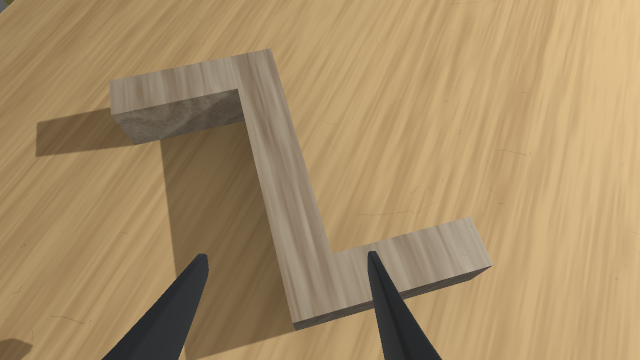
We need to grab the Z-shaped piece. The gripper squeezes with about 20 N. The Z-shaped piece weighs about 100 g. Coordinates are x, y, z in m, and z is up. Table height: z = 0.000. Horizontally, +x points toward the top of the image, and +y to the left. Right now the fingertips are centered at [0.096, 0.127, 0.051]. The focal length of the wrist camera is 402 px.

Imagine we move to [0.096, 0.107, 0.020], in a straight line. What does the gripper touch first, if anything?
The Z-shaped piece

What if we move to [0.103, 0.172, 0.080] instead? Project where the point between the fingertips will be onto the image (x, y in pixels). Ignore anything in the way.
[133, 213]

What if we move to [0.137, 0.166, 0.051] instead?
[196, 160]

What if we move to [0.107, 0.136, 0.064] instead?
[260, 218]

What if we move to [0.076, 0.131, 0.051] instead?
[273, 322]

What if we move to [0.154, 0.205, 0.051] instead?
[109, 125]

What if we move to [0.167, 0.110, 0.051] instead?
[333, 100]

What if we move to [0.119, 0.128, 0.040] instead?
[290, 213]

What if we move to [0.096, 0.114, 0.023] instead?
[325, 278]
